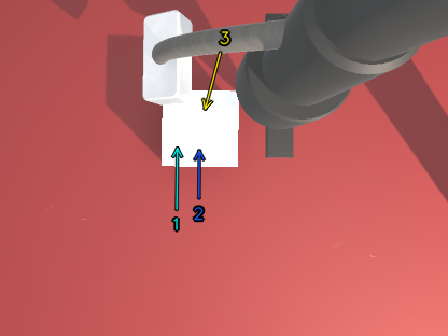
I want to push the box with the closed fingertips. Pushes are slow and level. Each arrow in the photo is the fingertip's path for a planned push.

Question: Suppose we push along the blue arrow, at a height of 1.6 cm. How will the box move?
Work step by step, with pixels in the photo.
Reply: The push goes from (198, 198) to (199, 150).
In the photo, it goes mostly up.
The center of mass is at (199, 130).
The push's line passes through the center of mass.
Pushing up, through the center of mass, slides it with almost no turn.
Answer: It slides along with almost no turn.
